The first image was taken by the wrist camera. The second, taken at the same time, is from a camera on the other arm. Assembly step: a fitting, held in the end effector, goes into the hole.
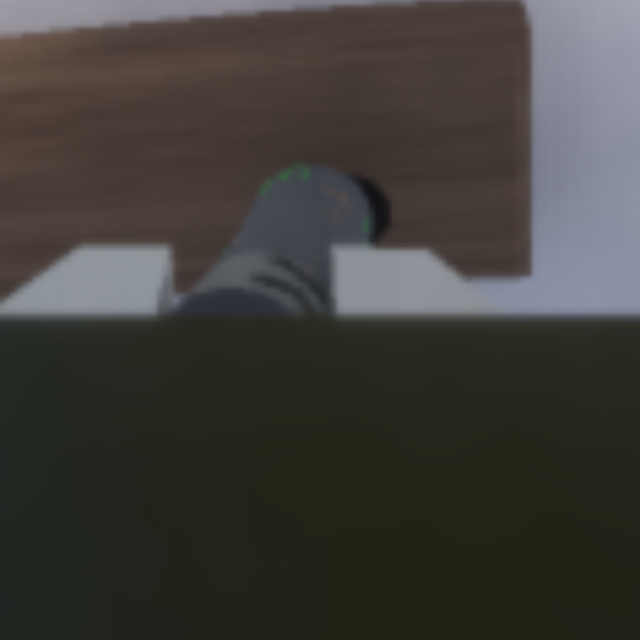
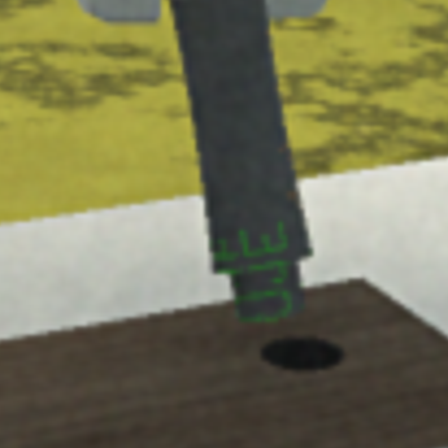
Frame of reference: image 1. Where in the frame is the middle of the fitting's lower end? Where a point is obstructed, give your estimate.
(318, 207)
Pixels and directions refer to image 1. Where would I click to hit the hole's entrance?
(345, 214)
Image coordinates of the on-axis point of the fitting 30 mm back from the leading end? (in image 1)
(268, 303)
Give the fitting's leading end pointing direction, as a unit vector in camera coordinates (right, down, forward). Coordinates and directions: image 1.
[0.14, -0.31, 0.94]
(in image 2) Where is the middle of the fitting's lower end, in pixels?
(271, 314)
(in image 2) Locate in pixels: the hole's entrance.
(302, 353)
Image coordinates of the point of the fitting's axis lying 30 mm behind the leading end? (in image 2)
(221, 23)
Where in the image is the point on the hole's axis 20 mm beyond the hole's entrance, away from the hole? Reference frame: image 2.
(310, 171)
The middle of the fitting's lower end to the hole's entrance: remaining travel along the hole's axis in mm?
4 mm
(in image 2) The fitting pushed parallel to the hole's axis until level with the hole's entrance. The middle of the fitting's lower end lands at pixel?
(270, 346)
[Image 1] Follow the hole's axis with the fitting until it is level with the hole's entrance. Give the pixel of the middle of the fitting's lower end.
(319, 188)
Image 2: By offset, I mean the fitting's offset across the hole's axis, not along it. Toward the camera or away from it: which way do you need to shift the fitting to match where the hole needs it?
Toward
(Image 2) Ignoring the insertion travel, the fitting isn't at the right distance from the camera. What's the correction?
Bring it closer to the camera.
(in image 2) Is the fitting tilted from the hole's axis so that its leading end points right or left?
right
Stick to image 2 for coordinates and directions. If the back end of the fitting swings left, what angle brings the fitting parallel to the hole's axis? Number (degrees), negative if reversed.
-11.9
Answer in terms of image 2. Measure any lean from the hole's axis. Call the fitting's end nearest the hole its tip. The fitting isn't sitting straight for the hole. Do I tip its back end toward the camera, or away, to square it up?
Toward
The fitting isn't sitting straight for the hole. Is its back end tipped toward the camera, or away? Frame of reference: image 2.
Away
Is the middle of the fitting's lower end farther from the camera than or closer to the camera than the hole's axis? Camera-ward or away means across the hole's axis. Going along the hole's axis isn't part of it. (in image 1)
closer
